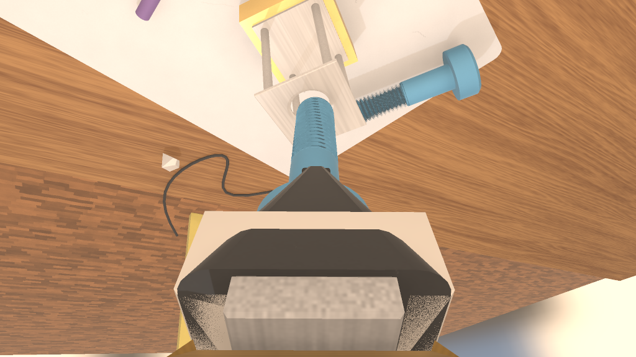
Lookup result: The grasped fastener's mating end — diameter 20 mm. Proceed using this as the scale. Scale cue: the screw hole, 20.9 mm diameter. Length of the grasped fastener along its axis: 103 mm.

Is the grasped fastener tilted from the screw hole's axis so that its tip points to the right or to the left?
right
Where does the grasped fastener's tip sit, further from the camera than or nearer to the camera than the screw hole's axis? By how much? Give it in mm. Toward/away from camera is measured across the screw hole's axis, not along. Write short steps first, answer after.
Tip at [315, 113], screw hole at [310, 106]
Gap along the axis ≈ 5.3 mm
Pushed straight in, it lands at [314, 106]
Its miss has a component of 0.5 px further from the camera
Scale that way ≈ 1.38 px/mm
Offset = 0.5 / 1.38 = 0.4 mm
Answer: further, 0.4 mm
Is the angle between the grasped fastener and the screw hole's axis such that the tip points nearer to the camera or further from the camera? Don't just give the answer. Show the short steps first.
Tip at [315, 113]
30 mm back along its center line: [314, 141]
If it were straight, that would be at [322, 158]
The difference has a component of 14.4 px nearer to the camera
At about 1.37 px/mm, that's 14.4 / 1.37 = 10.5 mm
Its back end leans asin(10.5 / 30) = 20° that way, so its tip points further from the camera
Answer: further
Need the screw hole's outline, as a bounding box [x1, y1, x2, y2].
[290, 91, 329, 120]
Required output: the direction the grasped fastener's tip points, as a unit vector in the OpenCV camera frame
[0.00, -0.57, 0.82]
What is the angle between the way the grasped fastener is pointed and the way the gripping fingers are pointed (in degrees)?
0°
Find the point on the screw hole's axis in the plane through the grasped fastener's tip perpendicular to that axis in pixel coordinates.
[311, 114]
